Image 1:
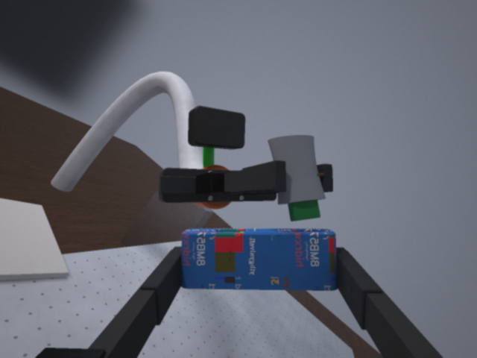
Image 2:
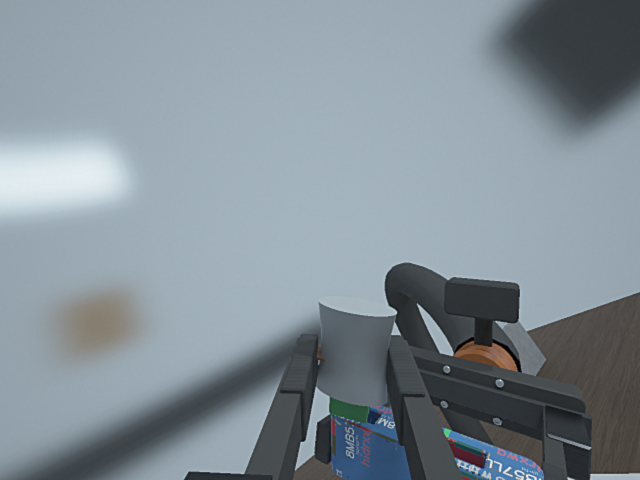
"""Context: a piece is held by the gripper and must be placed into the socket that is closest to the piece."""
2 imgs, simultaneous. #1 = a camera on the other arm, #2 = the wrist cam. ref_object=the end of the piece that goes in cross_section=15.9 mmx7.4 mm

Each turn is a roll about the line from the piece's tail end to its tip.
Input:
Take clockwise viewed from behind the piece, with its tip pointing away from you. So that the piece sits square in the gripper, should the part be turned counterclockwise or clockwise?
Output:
counterclockwise
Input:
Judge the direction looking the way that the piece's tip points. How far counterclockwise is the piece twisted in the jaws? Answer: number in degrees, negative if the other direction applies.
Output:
-14
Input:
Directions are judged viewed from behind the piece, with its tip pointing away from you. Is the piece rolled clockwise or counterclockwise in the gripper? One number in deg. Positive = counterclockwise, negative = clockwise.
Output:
-14
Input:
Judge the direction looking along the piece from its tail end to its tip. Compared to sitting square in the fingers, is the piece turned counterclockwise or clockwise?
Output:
clockwise
